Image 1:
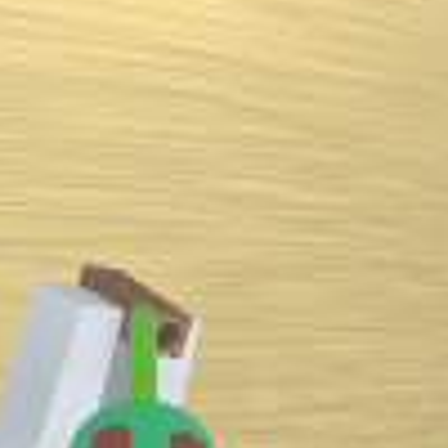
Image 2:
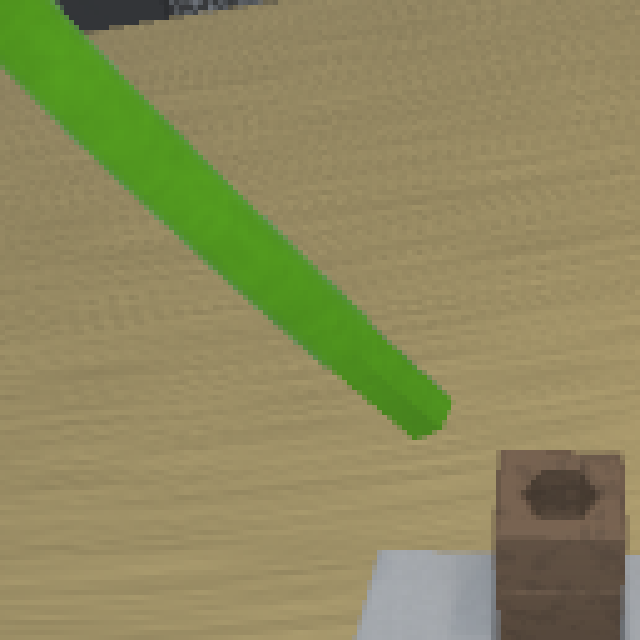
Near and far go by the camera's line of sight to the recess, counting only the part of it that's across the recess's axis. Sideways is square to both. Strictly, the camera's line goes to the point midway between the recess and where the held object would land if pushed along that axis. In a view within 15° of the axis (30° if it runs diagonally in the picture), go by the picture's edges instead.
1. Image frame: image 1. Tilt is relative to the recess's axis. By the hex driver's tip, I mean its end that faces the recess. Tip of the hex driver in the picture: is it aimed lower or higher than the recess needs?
higher

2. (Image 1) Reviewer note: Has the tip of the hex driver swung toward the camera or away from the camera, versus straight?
The tip has swung 25° away from the camera.

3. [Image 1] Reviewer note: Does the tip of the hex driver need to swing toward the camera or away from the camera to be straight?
The tip needs to swing 25° toward the camera.

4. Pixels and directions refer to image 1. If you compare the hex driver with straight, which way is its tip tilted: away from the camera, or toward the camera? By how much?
Away from the camera, 25 degrees

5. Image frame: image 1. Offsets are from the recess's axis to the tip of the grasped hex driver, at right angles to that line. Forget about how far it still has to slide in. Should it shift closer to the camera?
No

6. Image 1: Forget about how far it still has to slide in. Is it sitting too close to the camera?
Yes

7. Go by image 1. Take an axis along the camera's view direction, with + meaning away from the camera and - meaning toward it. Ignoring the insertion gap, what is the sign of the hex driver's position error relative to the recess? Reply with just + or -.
-
